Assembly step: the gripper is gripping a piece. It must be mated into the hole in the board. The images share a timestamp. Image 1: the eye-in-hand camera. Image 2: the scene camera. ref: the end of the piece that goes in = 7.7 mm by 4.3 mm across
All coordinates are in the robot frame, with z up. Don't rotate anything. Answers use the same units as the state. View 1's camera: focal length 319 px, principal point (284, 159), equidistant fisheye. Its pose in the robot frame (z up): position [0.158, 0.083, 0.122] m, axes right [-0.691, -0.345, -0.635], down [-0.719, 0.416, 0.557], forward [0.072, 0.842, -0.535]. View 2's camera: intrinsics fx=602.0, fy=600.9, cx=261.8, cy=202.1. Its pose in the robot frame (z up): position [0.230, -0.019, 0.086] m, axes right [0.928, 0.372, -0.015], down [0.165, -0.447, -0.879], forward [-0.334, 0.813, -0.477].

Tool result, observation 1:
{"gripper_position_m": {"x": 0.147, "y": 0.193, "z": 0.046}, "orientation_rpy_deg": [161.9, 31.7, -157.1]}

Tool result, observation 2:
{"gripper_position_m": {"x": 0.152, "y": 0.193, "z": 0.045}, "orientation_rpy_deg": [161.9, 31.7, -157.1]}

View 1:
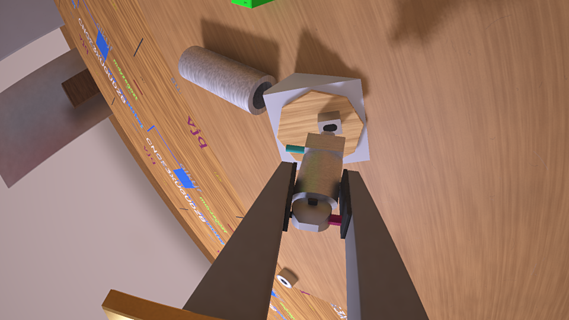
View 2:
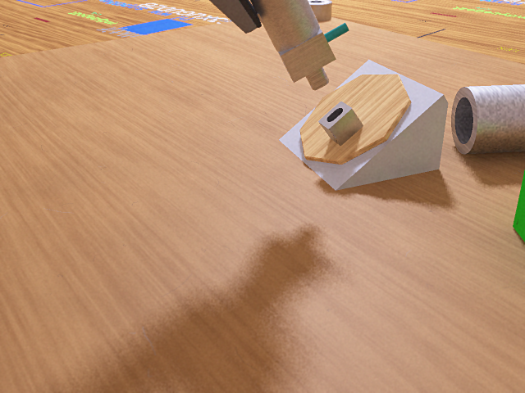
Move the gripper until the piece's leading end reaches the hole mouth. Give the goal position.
{"x": 0.155, "y": 0.207, "z": 0.028}
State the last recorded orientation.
[161.9, 31.7, -157.1]
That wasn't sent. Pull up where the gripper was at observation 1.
{"x": 0.147, "y": 0.193, "z": 0.046}
